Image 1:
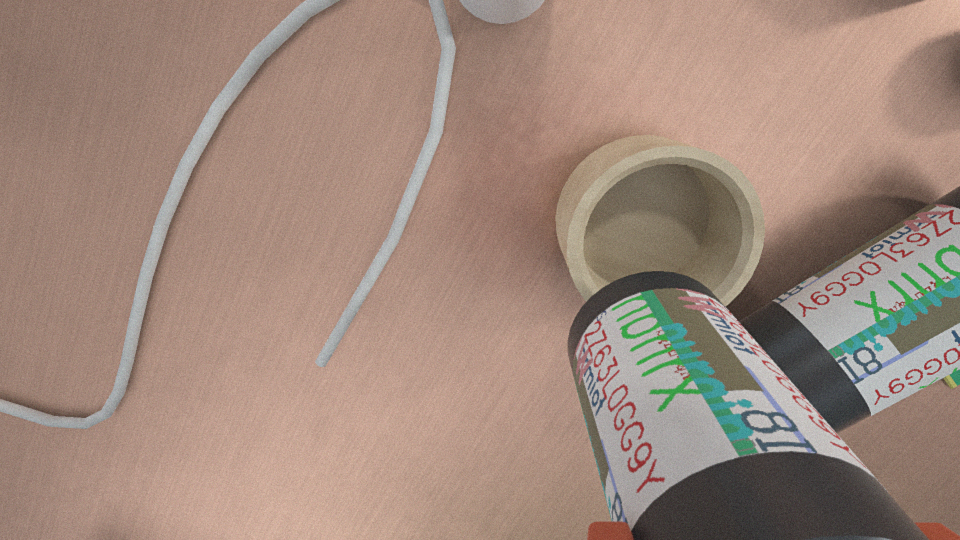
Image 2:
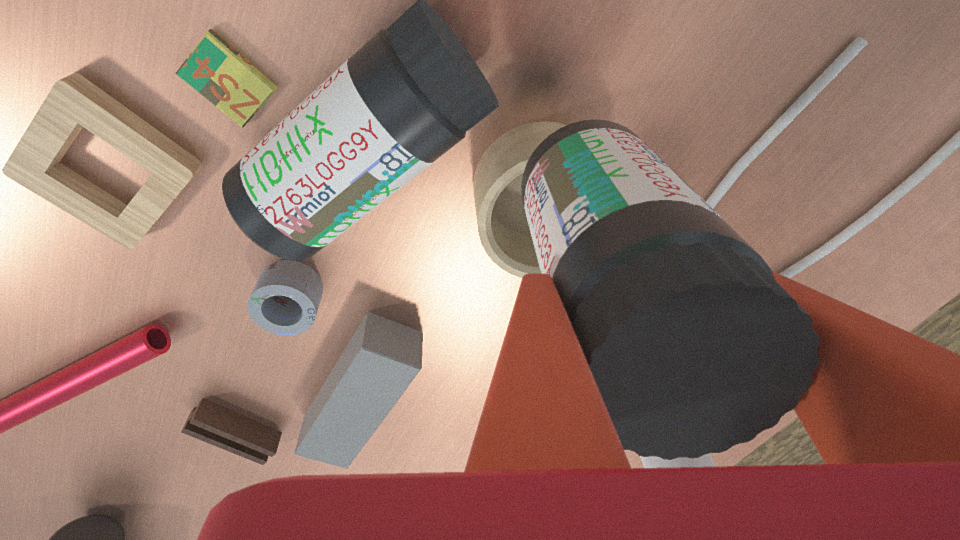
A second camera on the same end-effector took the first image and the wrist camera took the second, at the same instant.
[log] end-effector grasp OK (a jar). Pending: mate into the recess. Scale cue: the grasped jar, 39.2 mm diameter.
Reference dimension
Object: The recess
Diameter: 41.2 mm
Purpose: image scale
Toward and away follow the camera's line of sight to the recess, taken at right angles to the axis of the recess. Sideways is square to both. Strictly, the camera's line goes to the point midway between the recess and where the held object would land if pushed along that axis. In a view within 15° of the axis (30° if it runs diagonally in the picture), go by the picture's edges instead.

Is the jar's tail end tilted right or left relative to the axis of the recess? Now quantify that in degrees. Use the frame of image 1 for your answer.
Right, 2°
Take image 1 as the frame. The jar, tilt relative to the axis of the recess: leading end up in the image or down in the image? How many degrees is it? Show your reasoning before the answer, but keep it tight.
Leading end at (644, 337)
50 mm back along its center line: (731, 502)
If it were straight, that would be at (726, 481)
The difference has a component of 22.7 px down in the image
At about 5.01 px/mm, that's 22.7 / 5.01 = 4.5 mm
Its tail end leans asin(4.5 / 50) = 5° that way, so its leading end points up in the image
Answer: Up, 5°
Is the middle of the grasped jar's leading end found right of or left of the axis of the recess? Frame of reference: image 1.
Left
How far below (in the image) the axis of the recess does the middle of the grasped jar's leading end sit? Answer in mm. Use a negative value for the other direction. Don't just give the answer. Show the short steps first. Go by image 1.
Leading end at (644, 337), recess at (664, 244)
Gap along the axis ≈ 12.4 mm
Pushed straight in, it lands at (632, 317)
Its miss has a component of 73.3 px down in the image
Scale that way ≈ 3.52 px/mm
Offset = 73.3 / 3.52 = 20.8 mm
Answer: 20.8
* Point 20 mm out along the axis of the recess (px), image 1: (691, 270)
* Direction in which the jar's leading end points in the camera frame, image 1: [0.01, -0.42, 0.91]
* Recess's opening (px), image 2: (551, 222)
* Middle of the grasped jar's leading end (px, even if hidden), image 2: (585, 183)
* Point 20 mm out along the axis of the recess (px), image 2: (562, 255)
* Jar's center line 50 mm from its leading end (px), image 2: (633, 267)
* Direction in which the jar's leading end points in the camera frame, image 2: [-0.02, -0.51, 0.86]
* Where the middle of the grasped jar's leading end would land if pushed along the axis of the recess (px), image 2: (576, 165)
